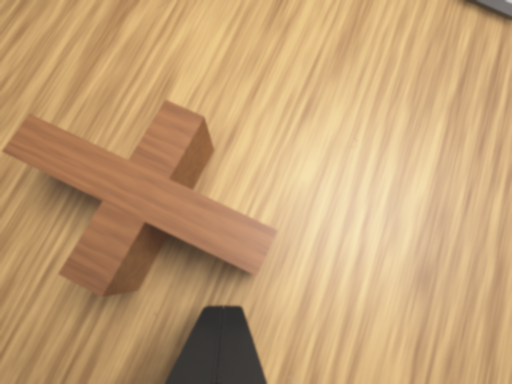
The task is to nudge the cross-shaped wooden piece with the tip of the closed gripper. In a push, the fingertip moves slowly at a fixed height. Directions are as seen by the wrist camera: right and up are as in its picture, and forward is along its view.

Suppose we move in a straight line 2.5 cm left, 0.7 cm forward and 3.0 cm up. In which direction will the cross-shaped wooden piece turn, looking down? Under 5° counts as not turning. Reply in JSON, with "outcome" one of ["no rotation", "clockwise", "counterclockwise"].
{"outcome": "no rotation"}
